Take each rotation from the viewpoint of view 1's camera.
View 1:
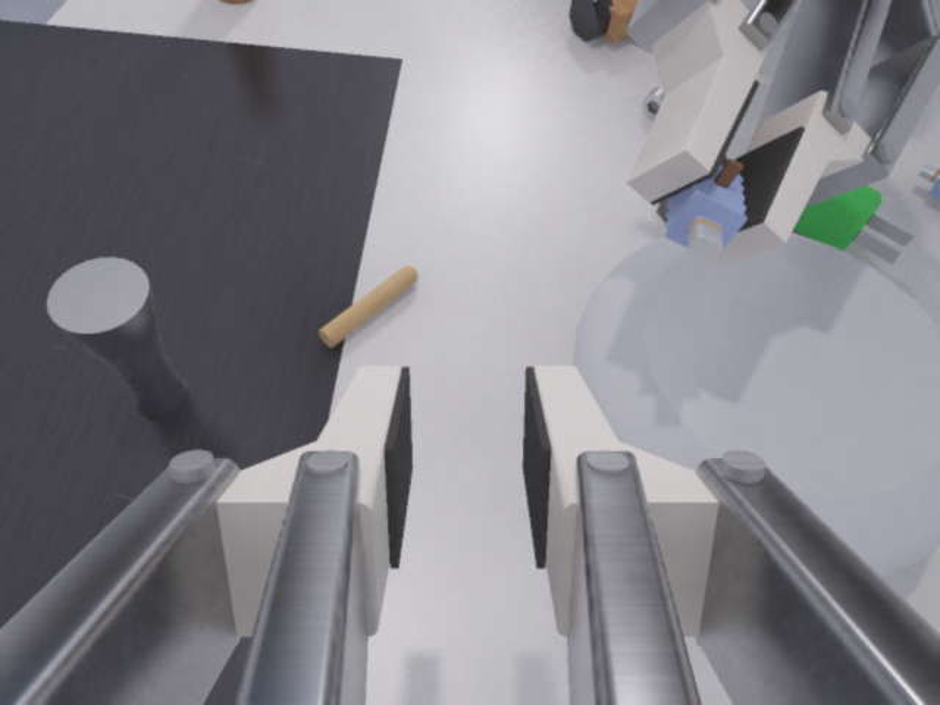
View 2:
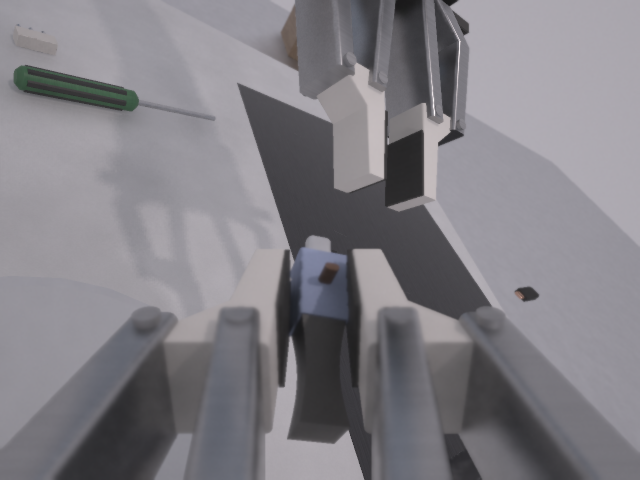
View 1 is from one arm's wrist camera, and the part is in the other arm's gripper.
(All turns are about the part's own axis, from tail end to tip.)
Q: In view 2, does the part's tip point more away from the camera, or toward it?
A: away
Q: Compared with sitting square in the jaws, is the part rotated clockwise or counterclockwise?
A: counterclockwise
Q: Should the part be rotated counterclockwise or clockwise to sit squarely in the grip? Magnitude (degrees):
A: 17 degrees clockwise
